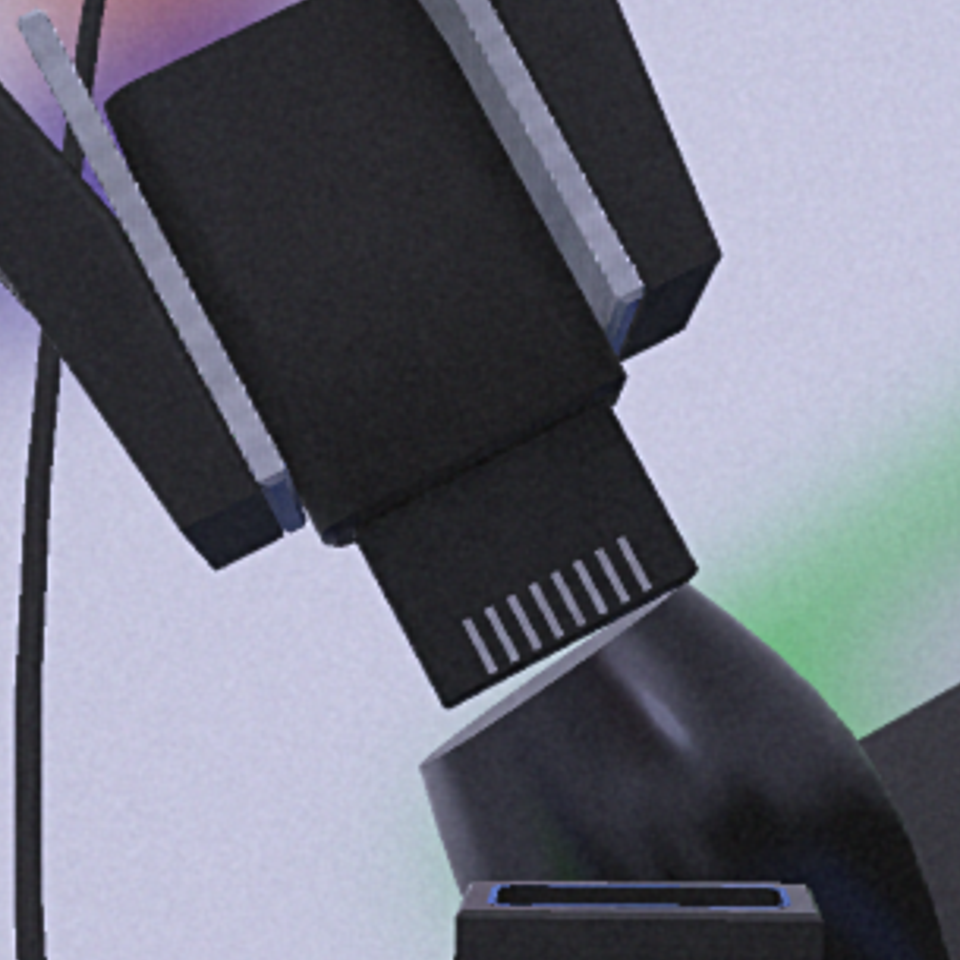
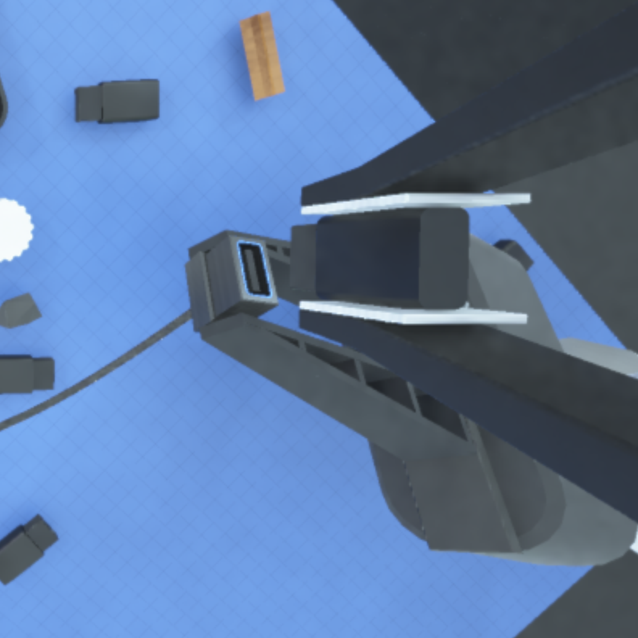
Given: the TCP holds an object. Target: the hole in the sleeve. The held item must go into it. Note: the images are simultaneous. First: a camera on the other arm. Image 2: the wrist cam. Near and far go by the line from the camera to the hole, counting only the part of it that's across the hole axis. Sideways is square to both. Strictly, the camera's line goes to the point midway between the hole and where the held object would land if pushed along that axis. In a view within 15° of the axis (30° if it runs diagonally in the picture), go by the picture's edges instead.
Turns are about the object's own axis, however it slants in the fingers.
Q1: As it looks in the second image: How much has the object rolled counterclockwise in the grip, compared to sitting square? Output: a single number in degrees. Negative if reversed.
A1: 0.0
